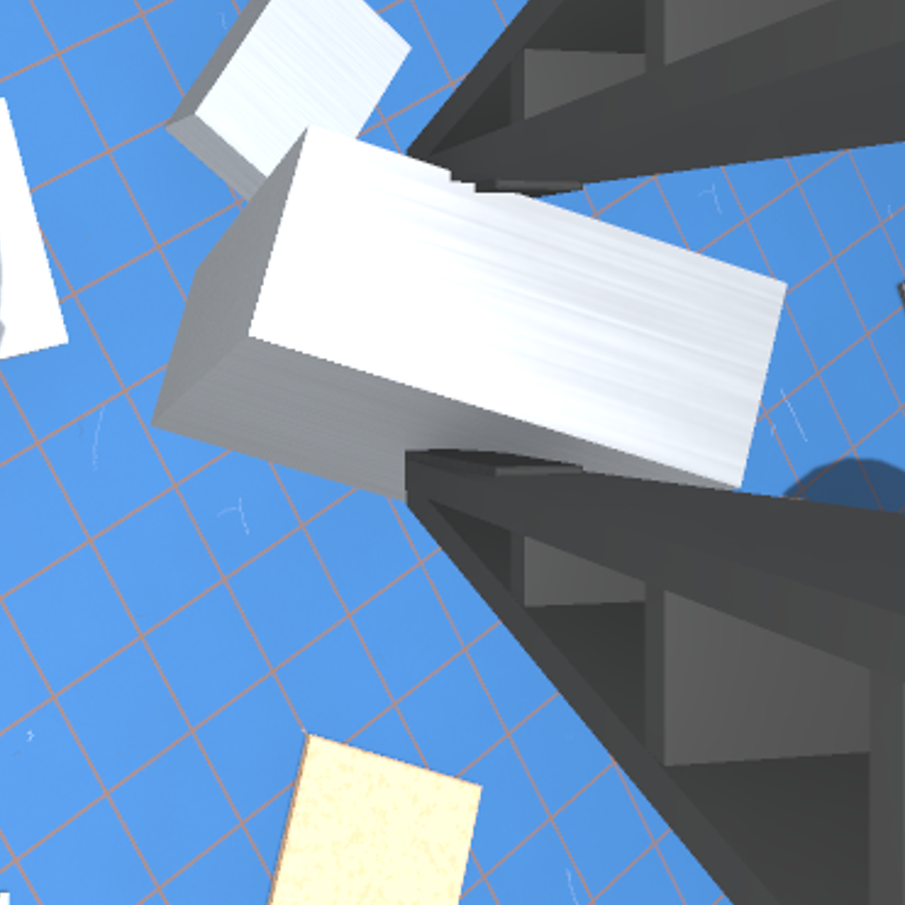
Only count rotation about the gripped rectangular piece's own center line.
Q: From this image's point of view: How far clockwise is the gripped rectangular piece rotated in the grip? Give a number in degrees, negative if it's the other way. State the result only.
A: 17
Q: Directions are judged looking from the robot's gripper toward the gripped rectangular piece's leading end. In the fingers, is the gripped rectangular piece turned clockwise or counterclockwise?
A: clockwise
